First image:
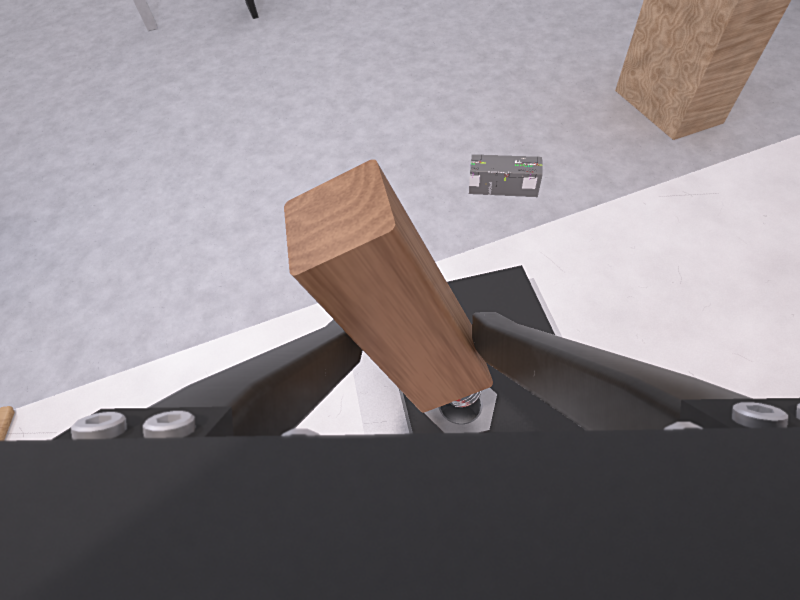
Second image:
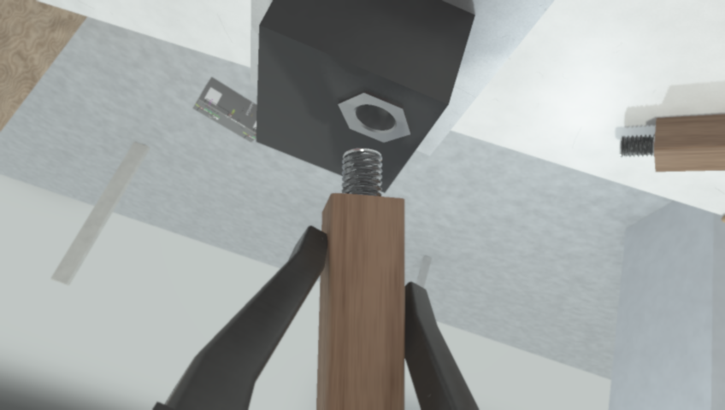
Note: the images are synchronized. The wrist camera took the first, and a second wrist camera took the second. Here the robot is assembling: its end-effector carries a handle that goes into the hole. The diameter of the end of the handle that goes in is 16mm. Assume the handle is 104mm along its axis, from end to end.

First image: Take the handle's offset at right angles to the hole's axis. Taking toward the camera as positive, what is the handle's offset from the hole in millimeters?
2 mm
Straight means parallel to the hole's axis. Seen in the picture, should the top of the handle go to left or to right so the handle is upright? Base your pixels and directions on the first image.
right
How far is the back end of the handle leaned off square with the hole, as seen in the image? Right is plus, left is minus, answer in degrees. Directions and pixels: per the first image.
-18°
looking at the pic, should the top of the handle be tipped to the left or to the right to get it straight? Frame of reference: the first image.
right
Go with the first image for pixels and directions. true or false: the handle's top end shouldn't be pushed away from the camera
false
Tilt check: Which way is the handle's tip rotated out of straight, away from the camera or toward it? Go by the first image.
The tip is rotated 3° away from the camera.
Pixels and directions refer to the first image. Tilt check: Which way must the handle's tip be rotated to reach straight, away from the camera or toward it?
The tip must be rotated 3° toward the camera.
